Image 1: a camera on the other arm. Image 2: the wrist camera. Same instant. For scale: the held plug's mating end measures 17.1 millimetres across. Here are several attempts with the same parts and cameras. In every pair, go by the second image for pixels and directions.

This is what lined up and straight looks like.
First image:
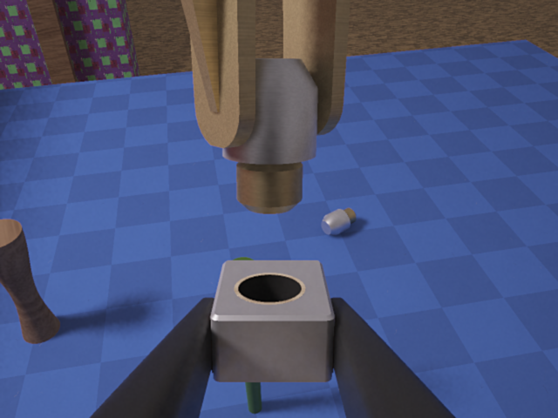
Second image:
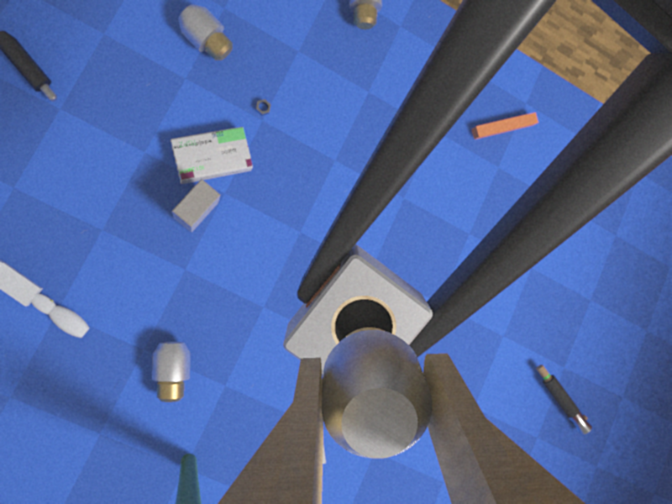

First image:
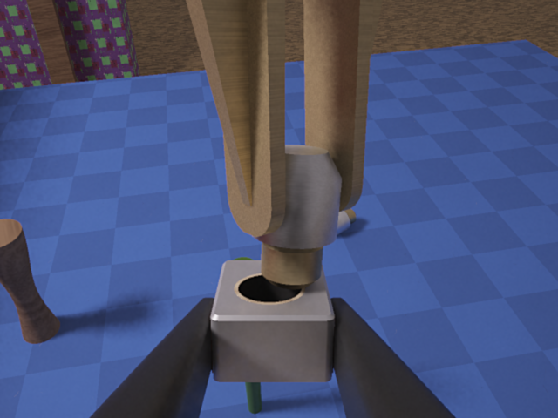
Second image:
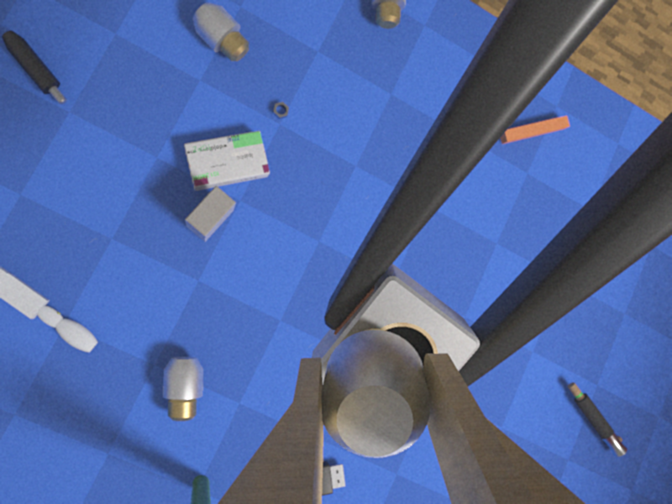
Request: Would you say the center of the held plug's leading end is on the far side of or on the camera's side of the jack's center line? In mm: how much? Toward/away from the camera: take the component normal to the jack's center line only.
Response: Camera's side, 1.8 mm
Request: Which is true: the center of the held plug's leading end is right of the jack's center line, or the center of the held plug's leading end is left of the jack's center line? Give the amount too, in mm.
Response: Left, 6.7 mm
